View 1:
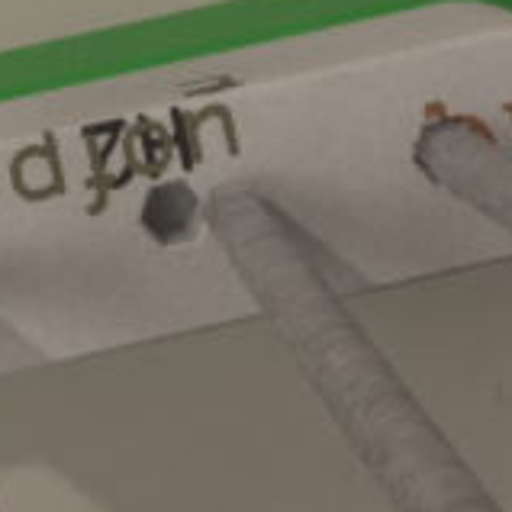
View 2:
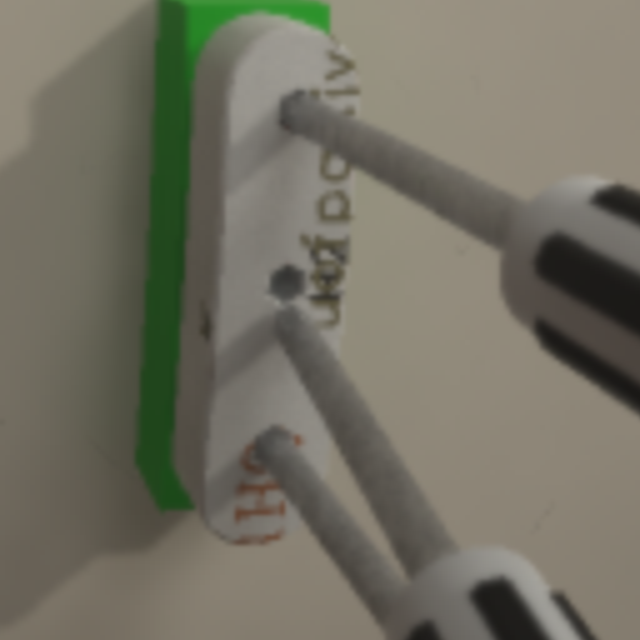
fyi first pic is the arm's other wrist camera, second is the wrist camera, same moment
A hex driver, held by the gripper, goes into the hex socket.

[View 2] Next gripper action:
Swing the hex driver's tail end 7° right, pivoting on its leading end. Shift the hex driver 0.52 cm up in the image. Then guide it straight in.
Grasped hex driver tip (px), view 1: (230, 207)
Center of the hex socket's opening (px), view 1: (175, 214)
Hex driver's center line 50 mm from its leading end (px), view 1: (414, 464)
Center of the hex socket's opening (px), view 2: (286, 285)
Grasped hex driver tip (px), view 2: (289, 320)
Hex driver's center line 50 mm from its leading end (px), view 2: (371, 457)
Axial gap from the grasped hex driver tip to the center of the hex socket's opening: 0.22 cm
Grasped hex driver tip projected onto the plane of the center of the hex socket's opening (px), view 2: (285, 316)
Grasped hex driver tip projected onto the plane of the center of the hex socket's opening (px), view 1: (225, 201)
